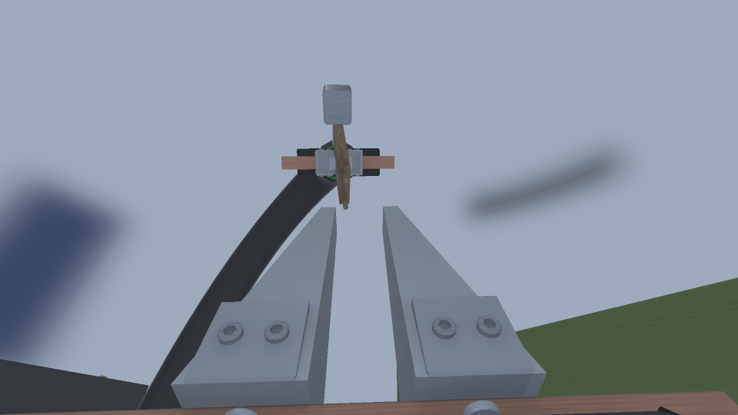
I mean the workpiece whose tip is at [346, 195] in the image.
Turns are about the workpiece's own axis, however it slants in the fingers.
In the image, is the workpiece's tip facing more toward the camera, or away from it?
toward
